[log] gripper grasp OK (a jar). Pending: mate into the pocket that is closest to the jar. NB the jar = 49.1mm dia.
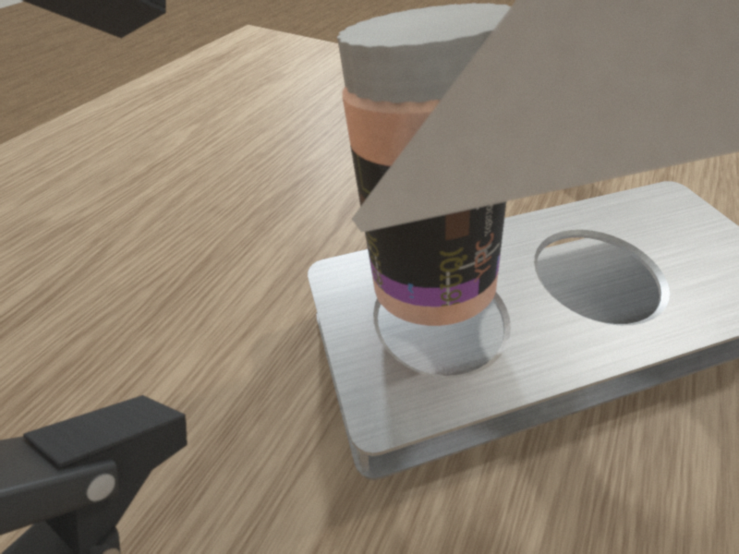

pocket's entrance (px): (440, 315)
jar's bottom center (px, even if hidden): (433, 283)
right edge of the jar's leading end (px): (491, 288)
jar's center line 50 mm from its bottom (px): (430, 171)
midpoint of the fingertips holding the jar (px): (412, 182)
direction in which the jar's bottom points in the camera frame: [0.13, 0.74, 0.66]
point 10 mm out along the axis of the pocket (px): (443, 301)
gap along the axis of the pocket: 15 mm
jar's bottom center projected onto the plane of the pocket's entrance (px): (430, 305)
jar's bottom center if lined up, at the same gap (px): (445, 293)
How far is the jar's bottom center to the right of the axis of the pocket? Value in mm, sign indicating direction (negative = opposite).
-5
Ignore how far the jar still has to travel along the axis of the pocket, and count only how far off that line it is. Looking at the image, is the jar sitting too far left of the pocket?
Yes
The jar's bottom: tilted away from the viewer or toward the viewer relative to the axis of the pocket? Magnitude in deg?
toward, 6.7 degrees
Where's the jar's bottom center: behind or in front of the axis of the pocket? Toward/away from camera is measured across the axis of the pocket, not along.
behind
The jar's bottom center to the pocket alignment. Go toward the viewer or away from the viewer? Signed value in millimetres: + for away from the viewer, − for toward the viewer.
-4
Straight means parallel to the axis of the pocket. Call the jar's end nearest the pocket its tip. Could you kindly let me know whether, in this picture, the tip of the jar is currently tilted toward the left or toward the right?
The tip is tilted toward the right.
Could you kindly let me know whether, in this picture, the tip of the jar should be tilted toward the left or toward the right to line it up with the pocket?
The tip should be tilted toward the left.
